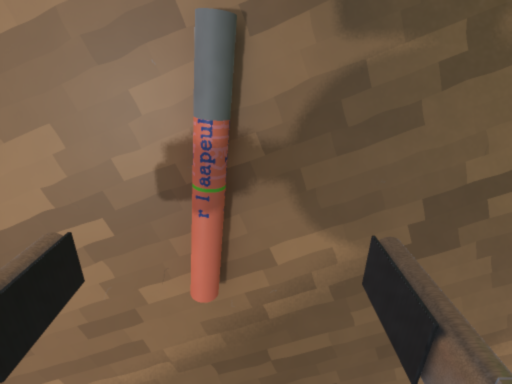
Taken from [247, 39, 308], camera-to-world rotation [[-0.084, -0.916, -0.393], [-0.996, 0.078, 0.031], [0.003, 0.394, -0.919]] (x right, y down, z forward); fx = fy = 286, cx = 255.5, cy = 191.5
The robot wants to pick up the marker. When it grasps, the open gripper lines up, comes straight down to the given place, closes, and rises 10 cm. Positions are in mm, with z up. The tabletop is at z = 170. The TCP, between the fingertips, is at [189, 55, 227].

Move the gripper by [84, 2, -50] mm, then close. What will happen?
It's held firmly, and lifts cleanly.

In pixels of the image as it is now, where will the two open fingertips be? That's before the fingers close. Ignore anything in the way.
[76, 0] and [330, 5]

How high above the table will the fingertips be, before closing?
7 mm

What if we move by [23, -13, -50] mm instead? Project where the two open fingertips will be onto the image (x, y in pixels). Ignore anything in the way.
[151, 149] and [359, 153]

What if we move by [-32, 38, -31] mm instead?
[59, 278] and [260, 280]

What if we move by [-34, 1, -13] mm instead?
[118, 304] and [347, 307]
